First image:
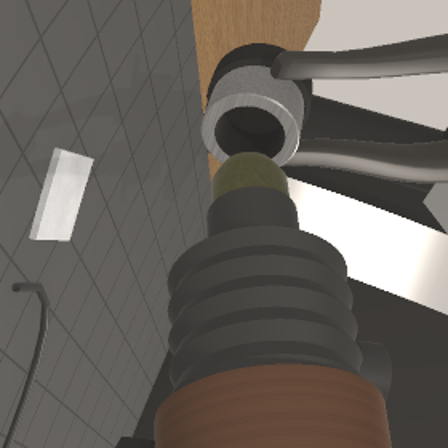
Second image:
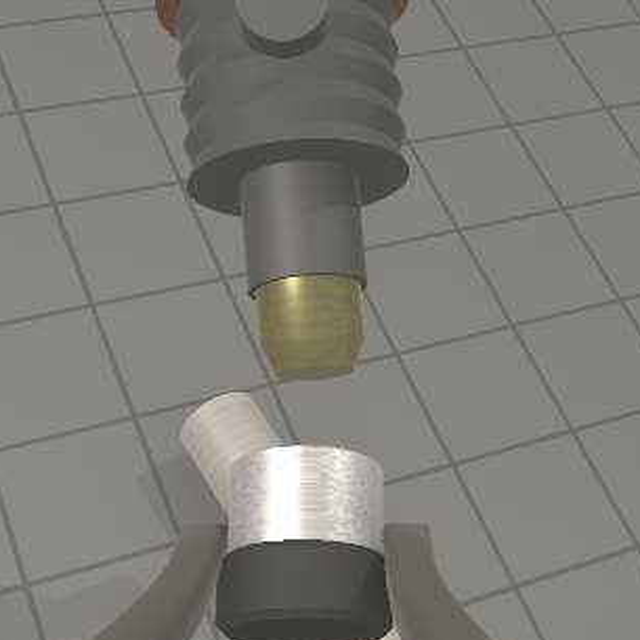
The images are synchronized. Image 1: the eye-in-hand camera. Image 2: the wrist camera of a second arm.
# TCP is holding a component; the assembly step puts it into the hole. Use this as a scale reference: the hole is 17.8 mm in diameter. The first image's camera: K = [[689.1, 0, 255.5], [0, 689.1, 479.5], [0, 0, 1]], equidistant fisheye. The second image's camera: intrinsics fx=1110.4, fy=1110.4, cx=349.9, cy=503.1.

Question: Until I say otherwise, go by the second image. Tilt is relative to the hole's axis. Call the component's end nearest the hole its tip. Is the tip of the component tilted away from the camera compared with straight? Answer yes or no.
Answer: yes
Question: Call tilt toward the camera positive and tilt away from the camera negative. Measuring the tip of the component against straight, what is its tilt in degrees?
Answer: -13.5°
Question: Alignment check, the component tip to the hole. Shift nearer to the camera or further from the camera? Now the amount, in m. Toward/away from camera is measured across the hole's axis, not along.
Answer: Further, 0.0016 m
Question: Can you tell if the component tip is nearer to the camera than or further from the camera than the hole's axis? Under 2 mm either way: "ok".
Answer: ok
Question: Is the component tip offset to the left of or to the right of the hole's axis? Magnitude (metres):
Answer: Right, 0.0012 m
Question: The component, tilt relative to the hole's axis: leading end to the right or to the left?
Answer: Right
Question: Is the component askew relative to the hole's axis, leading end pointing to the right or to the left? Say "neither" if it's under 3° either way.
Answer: Right
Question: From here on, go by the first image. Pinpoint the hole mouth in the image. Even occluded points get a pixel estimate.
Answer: [249, 135]
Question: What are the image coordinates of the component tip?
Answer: [247, 171]
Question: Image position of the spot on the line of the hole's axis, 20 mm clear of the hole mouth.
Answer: [237, 182]
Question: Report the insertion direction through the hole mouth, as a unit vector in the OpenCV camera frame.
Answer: [0.13, -0.88, 0.46]
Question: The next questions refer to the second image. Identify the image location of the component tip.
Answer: [315, 373]
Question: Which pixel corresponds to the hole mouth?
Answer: [306, 470]
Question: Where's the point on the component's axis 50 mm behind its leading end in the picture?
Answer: [290, 81]
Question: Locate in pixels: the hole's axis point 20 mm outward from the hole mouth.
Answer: [308, 357]
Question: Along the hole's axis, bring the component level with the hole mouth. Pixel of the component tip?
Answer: [314, 467]
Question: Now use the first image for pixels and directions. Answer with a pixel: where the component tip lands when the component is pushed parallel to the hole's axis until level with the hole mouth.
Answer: [257, 133]
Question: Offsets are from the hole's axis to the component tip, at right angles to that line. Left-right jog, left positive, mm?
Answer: 1.7 mm
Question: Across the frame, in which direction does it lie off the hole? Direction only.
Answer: right
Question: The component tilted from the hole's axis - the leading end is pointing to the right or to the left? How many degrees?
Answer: Left, 13.1°
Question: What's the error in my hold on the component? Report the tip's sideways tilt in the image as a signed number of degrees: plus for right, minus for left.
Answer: -13.1°
